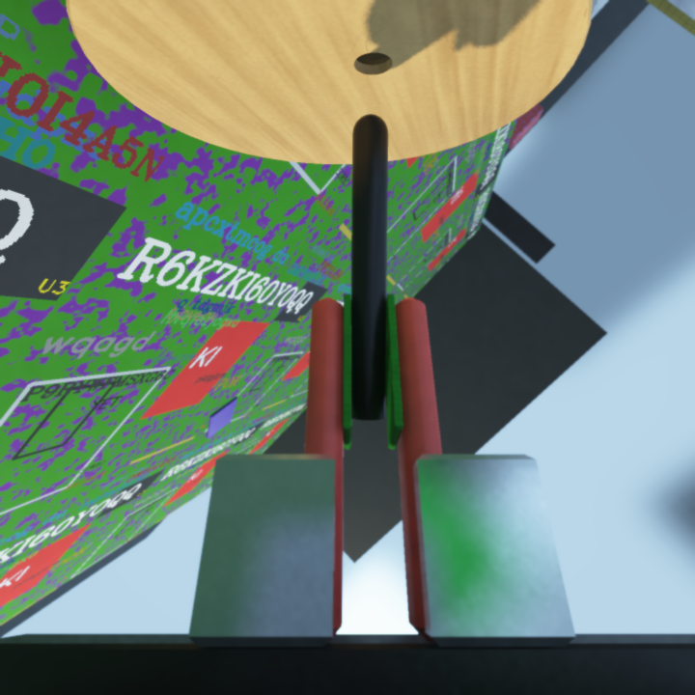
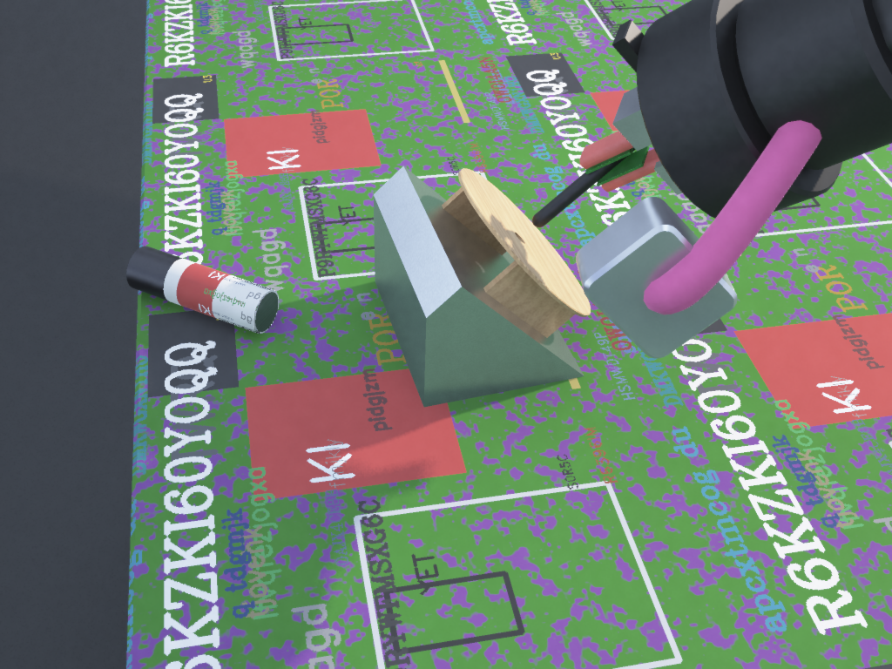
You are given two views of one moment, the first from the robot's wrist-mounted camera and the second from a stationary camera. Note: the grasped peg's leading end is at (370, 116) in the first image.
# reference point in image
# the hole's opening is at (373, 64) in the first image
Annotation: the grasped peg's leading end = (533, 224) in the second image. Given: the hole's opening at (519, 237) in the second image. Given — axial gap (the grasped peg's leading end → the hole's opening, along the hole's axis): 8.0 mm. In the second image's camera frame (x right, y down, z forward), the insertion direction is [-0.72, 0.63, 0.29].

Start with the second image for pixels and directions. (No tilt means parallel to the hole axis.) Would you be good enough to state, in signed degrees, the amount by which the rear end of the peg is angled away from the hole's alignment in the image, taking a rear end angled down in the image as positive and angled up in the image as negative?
+2°
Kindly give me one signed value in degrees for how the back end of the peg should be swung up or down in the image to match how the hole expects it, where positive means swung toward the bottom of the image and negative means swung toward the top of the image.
-2°
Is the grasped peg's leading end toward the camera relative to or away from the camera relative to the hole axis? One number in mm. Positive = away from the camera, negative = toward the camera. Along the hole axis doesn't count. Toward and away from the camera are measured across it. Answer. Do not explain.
1.1
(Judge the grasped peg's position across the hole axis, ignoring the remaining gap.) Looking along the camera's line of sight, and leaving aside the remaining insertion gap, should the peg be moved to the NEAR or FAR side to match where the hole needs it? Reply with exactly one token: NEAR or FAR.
NEAR
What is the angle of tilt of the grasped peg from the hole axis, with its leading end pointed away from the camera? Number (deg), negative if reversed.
2
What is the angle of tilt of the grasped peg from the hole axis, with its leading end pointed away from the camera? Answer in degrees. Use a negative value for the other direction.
2
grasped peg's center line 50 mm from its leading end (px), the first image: (367, 398)
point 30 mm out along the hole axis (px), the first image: (372, 242)
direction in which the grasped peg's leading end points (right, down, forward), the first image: [0.01, -1.00, -0.05]
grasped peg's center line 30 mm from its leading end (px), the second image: (588, 179)
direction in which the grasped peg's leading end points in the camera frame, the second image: [-0.73, 0.60, 0.33]
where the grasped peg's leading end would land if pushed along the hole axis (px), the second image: (519, 237)
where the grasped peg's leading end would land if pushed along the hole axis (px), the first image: (370, 68)
